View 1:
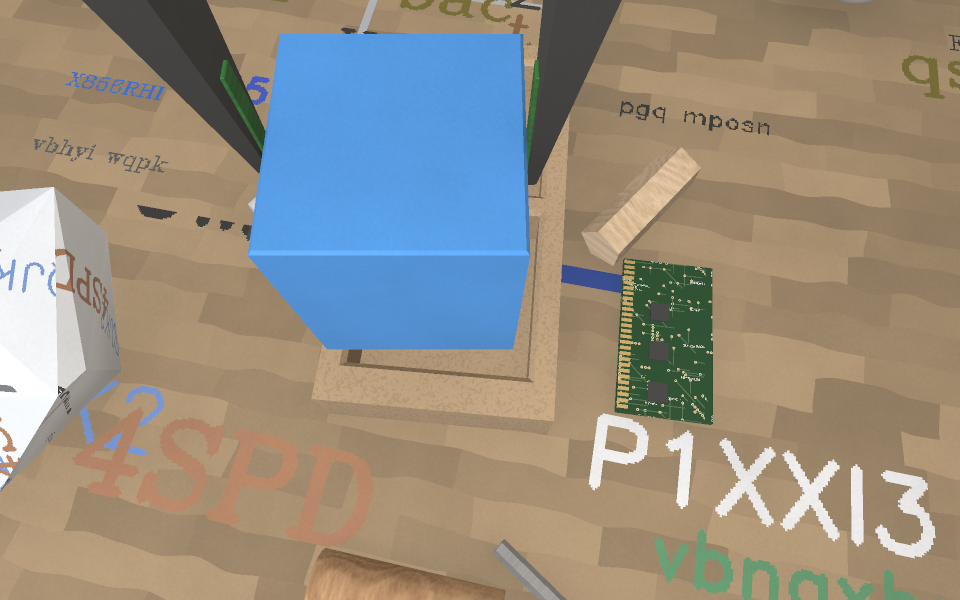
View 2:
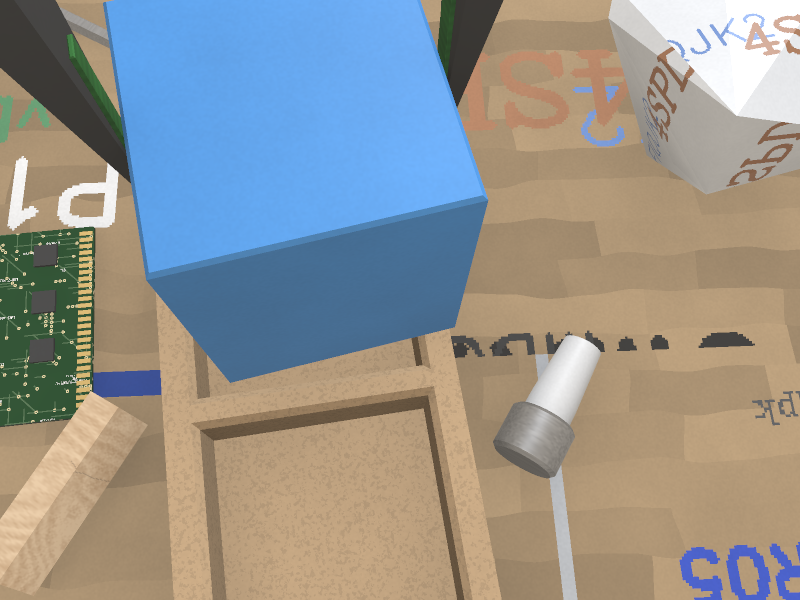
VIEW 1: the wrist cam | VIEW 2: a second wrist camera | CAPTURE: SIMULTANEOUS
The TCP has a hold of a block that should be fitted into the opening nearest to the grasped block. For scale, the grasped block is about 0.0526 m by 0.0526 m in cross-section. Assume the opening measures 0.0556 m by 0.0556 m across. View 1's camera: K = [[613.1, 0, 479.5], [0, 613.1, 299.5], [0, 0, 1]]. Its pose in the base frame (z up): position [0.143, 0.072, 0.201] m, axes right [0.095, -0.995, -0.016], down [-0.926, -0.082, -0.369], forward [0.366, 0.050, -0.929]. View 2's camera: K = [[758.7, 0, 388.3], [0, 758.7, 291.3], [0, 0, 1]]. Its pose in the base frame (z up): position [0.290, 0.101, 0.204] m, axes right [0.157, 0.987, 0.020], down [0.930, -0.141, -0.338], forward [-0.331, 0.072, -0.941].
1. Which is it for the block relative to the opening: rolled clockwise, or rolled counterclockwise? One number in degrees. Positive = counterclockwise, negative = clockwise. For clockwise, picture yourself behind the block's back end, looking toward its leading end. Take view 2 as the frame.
5

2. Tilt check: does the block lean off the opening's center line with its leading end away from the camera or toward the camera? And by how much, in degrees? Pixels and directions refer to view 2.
1° toward

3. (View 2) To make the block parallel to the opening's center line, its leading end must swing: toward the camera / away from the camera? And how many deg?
1° away

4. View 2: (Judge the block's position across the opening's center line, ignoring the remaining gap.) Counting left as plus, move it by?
6 mm

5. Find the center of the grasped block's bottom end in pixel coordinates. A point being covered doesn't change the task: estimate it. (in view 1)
(423, 265)

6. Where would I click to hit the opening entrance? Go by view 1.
(447, 283)

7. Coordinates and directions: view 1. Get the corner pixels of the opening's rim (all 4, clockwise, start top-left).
(374, 201), (539, 213), (528, 376), (345, 360)

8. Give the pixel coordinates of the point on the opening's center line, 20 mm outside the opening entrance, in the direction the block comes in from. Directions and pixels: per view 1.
(442, 256)

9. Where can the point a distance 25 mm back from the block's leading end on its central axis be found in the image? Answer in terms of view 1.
(414, 226)

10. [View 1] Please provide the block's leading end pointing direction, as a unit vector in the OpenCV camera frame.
[0.00, 0.35, 0.94]

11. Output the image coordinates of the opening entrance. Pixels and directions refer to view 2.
(297, 275)

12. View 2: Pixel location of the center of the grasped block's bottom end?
(319, 253)

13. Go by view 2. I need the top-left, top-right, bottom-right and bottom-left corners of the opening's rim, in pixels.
(180, 192), (387, 166), (423, 363), (196, 397)

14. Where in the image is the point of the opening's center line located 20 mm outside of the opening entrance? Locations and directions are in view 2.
(289, 244)

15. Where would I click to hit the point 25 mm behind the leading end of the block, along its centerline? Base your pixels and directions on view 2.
(308, 205)

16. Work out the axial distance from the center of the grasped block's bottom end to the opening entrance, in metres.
0.013

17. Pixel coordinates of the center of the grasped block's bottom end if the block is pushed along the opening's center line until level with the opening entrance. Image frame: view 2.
(322, 272)

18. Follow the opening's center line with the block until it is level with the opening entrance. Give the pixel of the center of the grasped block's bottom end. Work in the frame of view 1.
(427, 281)

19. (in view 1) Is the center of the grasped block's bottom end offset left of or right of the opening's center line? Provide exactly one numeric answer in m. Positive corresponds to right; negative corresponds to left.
-0.006

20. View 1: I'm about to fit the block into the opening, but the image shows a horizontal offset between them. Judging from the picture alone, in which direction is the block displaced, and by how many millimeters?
Left, 6 mm.
